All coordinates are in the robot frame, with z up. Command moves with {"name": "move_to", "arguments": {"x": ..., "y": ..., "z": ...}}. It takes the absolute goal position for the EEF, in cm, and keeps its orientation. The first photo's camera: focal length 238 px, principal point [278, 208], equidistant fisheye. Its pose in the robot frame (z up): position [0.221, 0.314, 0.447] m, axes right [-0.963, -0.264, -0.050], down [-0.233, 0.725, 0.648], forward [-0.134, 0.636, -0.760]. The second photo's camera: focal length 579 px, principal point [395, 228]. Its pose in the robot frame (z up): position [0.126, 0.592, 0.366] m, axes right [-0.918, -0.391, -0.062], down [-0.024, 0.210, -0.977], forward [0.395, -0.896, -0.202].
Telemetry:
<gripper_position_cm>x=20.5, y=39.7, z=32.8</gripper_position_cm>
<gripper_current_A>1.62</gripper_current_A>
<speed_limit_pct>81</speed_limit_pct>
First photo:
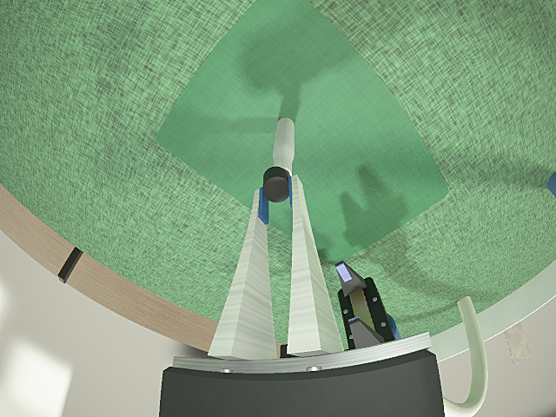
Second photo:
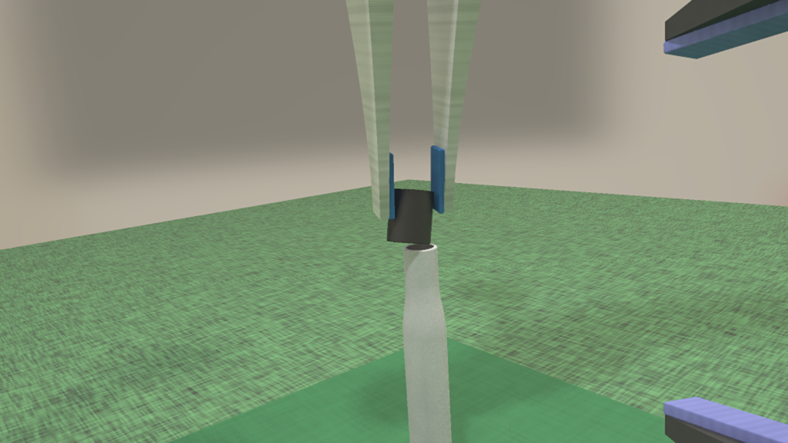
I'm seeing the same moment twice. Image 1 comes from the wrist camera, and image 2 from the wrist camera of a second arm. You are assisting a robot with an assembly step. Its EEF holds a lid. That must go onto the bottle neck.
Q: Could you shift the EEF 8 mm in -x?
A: {"name": "move_to", "arguments": {"x": 19.7, "y": 39.7, "z": 32.8}}
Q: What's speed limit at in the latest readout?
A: 81%
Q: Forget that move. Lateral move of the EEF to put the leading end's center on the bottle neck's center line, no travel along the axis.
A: {"name": "move_to", "arguments": {"x": 20.1, "y": 39.5, "z": 32.8}}
